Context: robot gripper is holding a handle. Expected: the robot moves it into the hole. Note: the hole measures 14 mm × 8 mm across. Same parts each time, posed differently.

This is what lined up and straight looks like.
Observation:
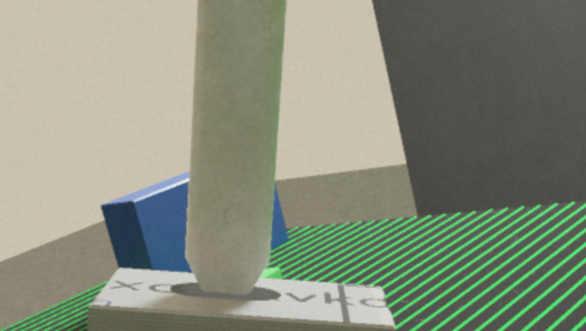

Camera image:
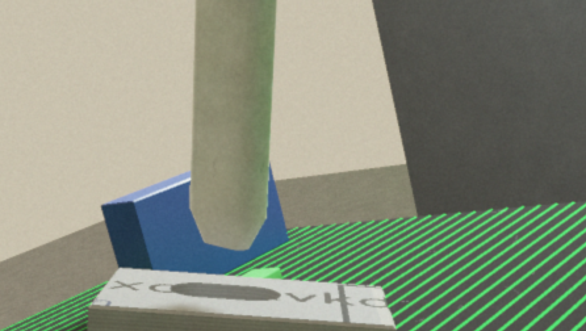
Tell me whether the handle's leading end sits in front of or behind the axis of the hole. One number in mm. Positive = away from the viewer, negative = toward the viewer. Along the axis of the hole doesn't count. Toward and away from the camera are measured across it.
-2.9
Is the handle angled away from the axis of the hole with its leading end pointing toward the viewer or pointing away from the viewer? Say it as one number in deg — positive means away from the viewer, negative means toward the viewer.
4
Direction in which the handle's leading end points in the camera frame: [-0.06, 0.95, 0.31]
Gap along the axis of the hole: 6.5 mm

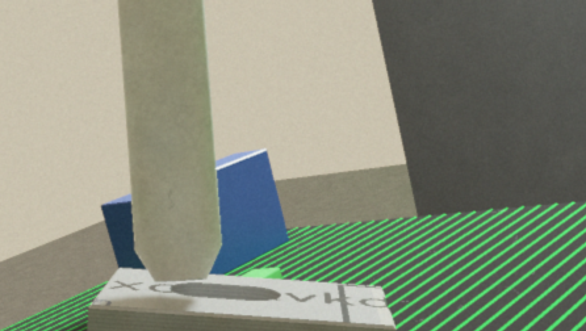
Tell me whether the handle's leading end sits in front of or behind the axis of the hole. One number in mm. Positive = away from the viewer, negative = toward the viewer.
-3.7
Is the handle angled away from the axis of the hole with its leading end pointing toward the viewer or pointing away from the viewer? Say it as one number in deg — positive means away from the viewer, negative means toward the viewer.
-16
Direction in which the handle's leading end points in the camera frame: [0.07, 1.00, -0.01]
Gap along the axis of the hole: 1.9 mm

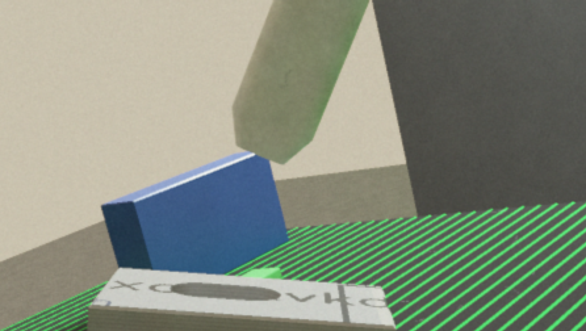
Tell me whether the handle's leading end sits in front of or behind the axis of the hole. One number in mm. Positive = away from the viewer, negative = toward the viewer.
-1.1
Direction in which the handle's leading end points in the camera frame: [-0.38, 0.90, 0.22]
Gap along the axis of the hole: 17.4 mm

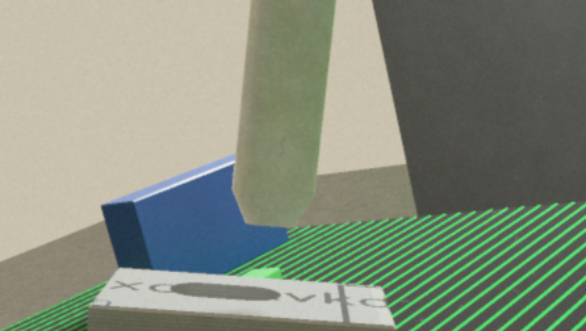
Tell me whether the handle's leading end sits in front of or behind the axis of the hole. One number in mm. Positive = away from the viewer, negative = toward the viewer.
-1.7
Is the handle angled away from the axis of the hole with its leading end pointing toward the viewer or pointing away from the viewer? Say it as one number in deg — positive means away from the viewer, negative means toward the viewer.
-3
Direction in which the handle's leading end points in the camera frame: [-0.11, 0.98, 0.19]
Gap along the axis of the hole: 9.1 mm

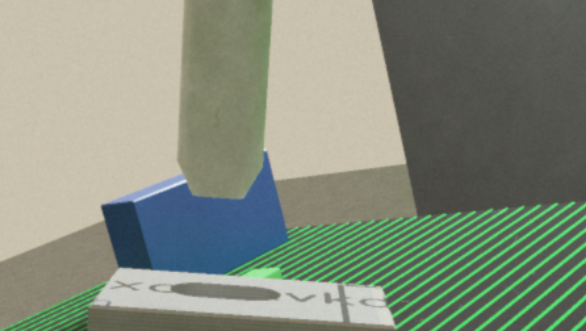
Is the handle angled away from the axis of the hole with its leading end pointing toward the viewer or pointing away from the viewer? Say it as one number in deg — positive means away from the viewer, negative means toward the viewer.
0
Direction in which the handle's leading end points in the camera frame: [-0.07, 0.97, 0.24]
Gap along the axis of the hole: 11.9 mm

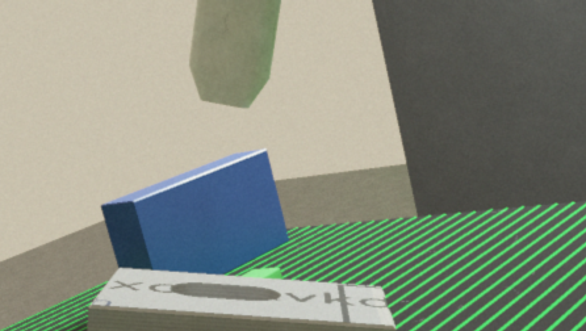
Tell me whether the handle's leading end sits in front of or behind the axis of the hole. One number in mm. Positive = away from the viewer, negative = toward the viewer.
4.9
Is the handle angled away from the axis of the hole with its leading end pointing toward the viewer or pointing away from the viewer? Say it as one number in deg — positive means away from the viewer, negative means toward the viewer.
0
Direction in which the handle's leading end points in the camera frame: [-0.16, 0.96, 0.25]
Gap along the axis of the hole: 22.7 mm

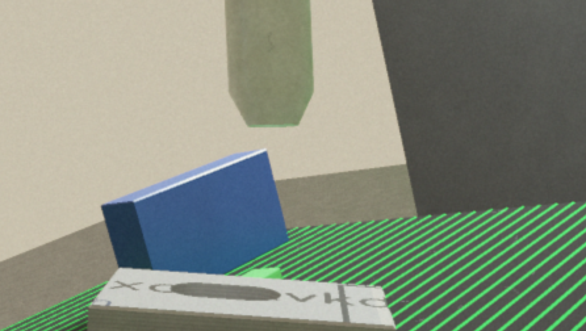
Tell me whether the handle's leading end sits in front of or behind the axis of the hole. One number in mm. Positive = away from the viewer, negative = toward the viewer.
-0.7
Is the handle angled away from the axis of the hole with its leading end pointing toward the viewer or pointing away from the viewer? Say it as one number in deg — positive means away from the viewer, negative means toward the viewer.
-11
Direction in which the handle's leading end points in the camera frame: [0.04, 1.00, 0.06]
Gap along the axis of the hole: 20.9 mm
